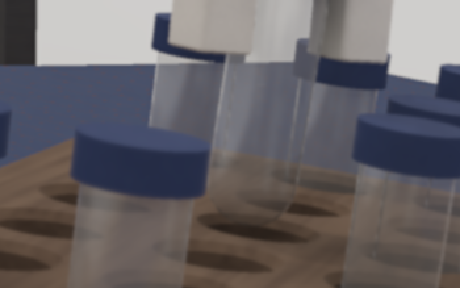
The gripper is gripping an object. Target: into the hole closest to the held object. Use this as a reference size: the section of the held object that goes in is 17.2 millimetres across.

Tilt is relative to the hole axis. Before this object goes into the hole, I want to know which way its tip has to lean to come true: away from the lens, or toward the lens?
Away from the lens

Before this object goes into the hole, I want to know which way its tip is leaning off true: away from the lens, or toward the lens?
Toward the lens

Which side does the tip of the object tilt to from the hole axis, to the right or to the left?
left

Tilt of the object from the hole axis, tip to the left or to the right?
left

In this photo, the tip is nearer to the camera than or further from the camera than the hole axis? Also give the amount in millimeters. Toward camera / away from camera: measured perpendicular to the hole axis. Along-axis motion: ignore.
2.2 mm nearer

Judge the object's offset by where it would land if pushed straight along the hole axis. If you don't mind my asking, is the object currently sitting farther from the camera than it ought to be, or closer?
closer

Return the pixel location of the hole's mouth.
[258, 227]

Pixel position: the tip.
[244, 224]

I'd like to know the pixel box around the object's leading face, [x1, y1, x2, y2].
[236, 222, 253, 226]

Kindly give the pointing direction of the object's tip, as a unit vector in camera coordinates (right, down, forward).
[-0.19, 0.96, 0.22]

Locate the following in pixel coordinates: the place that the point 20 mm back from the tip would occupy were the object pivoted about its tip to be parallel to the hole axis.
[259, 122]

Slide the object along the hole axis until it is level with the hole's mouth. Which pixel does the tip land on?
[244, 227]
